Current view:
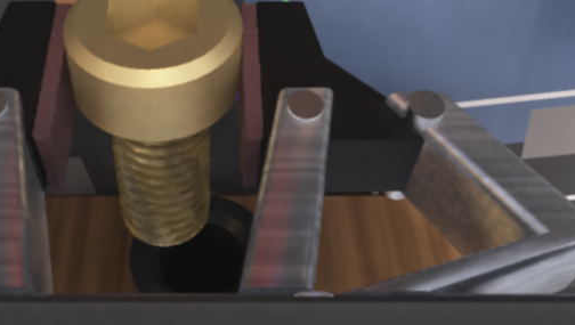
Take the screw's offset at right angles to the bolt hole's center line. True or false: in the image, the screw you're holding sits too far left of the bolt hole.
True

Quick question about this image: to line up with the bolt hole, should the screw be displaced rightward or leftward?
It should be displaced rightward.

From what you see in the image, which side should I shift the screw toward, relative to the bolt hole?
The right
